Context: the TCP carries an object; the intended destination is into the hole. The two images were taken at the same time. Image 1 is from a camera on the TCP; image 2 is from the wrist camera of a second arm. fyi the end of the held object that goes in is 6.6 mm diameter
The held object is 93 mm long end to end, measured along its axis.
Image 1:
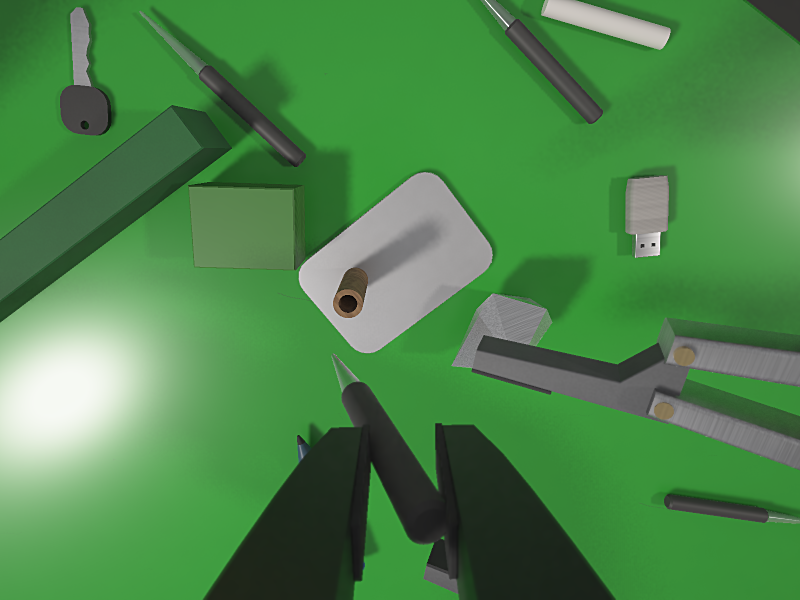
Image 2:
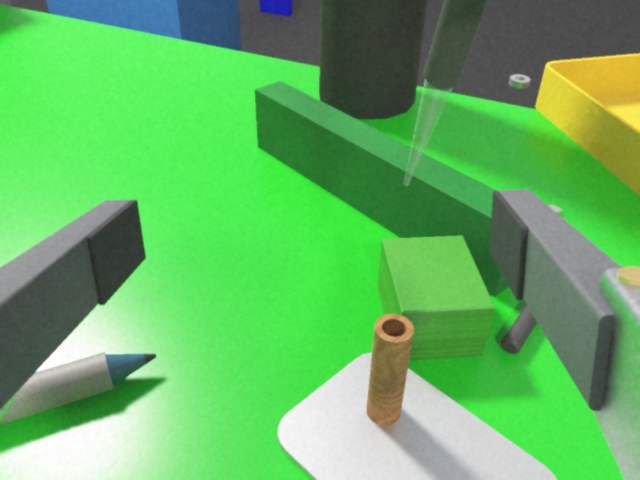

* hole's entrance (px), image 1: (347, 303)
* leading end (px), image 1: (333, 355)
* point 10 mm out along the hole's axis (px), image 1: (345, 310)
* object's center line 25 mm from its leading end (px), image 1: (348, 381)
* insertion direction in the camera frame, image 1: [-0.01, -0.27, 0.96]
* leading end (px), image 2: (406, 184)
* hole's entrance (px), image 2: (394, 327)
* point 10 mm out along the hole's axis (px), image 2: (396, 305)
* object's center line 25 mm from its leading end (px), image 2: (429, 113)
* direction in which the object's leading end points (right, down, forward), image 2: [-0.10, 0.59, 0.80]
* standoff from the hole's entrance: 55.2 mm
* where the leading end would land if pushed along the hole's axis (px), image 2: (388, 328)
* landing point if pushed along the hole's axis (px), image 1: (348, 307)
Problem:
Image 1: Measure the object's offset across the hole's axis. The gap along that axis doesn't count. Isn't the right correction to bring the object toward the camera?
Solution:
Yes
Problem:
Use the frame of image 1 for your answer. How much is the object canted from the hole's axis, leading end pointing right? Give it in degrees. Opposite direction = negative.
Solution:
-14
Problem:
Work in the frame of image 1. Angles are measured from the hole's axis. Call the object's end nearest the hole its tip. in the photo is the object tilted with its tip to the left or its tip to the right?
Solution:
left
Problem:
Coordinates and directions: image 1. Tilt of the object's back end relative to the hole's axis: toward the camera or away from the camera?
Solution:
toward
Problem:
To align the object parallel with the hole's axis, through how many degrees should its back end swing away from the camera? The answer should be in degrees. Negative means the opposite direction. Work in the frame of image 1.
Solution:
8
